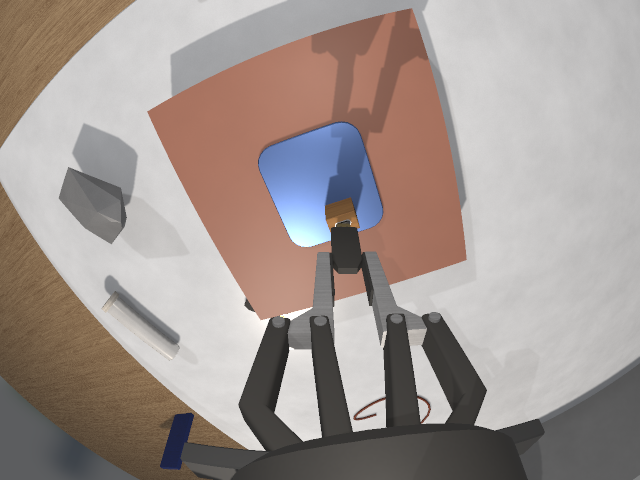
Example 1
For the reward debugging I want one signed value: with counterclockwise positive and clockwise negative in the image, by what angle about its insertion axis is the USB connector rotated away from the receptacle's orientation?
-19.3°
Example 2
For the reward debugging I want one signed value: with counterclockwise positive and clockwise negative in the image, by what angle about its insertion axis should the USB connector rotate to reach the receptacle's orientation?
19.3°
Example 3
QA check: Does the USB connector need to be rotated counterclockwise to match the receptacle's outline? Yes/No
Yes
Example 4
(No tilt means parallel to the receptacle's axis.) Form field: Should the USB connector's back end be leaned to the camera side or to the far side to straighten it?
The back end should be leaned 3.2° to the camera side.
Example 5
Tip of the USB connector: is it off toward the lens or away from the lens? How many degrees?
Toward the lens, 3.2°
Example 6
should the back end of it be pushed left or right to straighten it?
right
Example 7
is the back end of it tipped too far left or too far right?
left
